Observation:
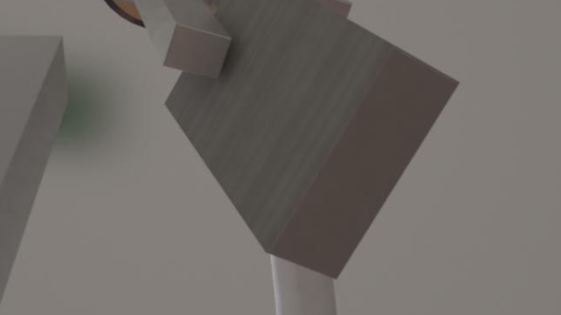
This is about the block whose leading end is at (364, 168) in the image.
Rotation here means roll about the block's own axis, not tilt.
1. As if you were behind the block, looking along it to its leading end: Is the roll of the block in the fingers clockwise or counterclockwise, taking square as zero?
counterclockwise
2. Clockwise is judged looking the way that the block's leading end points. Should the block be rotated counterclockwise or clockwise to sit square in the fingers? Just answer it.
clockwise
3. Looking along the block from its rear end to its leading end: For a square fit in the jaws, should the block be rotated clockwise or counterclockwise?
clockwise
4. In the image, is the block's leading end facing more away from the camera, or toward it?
toward
